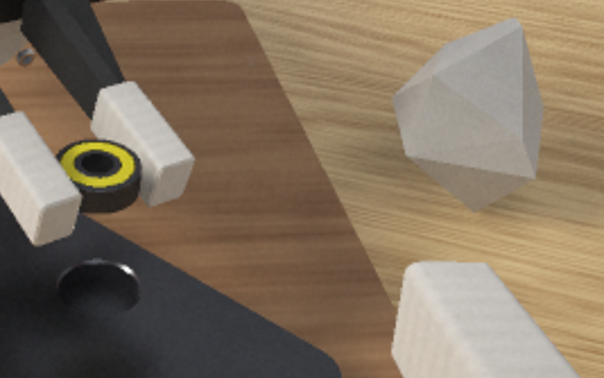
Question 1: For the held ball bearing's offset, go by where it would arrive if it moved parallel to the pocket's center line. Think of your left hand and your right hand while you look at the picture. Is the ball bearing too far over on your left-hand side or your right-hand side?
It's too far over on the left-hand side.
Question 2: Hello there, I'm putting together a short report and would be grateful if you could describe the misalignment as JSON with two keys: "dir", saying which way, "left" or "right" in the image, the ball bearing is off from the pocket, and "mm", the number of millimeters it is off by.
{"dir": "left", "mm": 2}
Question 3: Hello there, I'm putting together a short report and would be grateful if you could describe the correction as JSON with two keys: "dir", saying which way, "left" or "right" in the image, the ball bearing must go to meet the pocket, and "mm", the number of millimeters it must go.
{"dir": "right", "mm": 2}
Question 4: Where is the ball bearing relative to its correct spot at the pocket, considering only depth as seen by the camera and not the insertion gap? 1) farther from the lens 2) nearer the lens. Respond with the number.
2
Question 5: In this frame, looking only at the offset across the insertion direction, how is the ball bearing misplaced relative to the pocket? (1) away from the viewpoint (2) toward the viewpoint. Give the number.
2
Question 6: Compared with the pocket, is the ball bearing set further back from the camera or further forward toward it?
Further forward
